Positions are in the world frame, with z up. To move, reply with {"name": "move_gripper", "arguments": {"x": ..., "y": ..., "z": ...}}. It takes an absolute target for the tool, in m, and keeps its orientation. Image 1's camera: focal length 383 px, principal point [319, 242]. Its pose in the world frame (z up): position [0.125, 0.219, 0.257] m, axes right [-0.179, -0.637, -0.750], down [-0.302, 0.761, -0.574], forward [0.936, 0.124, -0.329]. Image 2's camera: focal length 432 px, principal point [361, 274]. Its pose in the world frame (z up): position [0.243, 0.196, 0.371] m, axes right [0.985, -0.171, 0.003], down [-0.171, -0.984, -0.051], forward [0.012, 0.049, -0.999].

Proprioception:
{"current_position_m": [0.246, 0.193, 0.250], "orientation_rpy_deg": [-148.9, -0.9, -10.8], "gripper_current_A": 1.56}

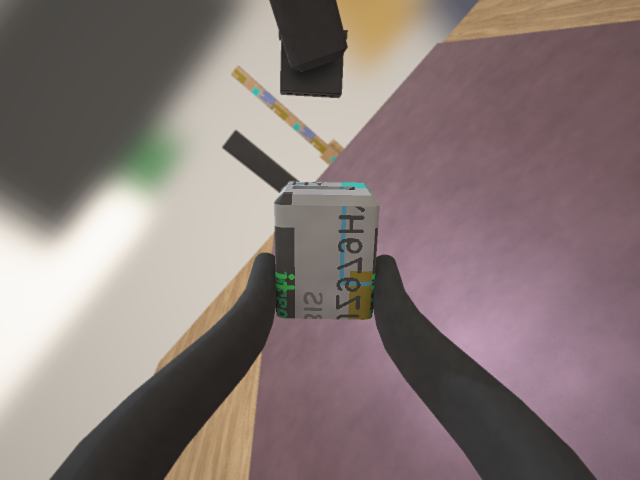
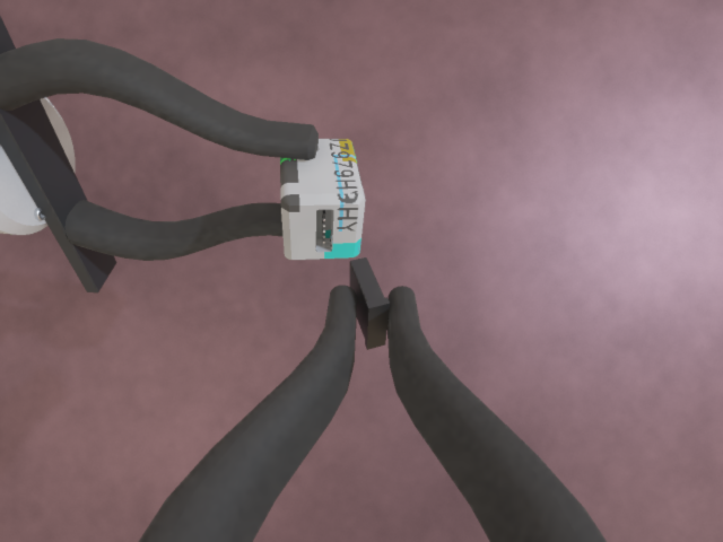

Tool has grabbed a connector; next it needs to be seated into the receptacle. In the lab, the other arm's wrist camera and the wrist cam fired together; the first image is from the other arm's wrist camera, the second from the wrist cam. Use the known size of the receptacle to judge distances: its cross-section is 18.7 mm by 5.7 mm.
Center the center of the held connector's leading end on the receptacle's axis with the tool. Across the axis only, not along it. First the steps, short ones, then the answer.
Now at [0.246, 0.193, 0.250]
Move by [-0.008, -0.002, -0.002]
x: 0.246 - 0.008 = 0.238
y: 0.193 - 0.002 = 0.191
z: 0.250 - 0.002 = 0.248
So: {"name": "move_gripper", "arguments": {"x": 0.238, "y": 0.191, "z": 0.248}}
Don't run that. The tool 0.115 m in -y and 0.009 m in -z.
{"name": "move_gripper", "arguments": {"x": 0.246, "y": 0.078, "z": 0.241}}
